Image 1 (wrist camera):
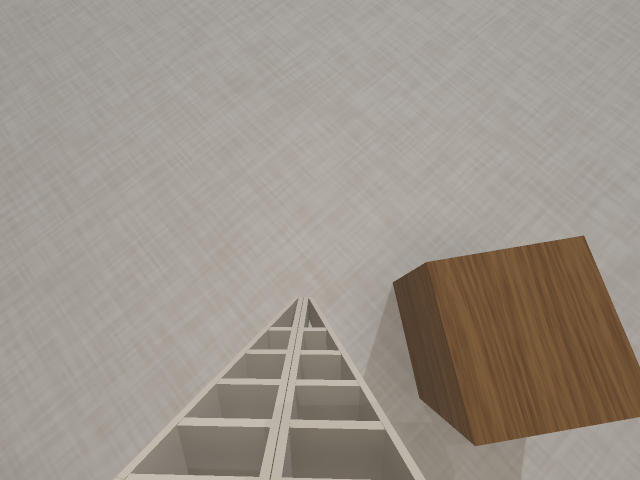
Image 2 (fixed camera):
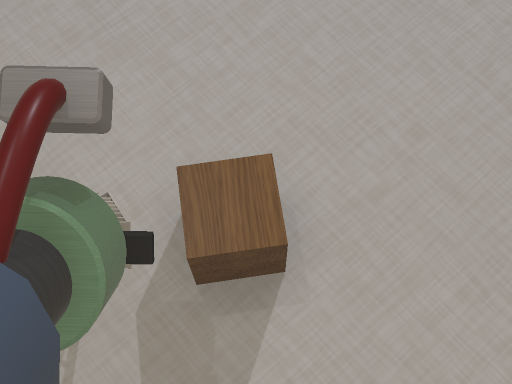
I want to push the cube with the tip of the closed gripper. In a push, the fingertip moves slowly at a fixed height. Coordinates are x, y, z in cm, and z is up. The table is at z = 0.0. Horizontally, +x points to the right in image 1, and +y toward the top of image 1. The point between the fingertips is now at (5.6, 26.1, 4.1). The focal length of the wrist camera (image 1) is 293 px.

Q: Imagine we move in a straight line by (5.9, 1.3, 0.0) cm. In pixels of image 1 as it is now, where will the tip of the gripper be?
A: (451, 273)

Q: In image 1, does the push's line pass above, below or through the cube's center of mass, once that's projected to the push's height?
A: Above it

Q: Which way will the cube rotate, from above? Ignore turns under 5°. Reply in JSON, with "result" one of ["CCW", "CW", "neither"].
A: {"result": "CW"}

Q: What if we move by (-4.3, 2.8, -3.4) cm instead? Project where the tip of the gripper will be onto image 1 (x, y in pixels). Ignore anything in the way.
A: (229, 257)

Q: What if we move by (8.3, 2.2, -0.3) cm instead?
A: (505, 253)

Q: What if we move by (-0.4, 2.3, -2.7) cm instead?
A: (301, 263)

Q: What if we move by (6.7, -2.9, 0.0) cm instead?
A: (487, 390)

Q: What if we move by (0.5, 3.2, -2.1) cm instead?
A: (319, 243)

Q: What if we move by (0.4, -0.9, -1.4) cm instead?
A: (315, 331)

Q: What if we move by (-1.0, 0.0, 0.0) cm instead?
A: (278, 306)
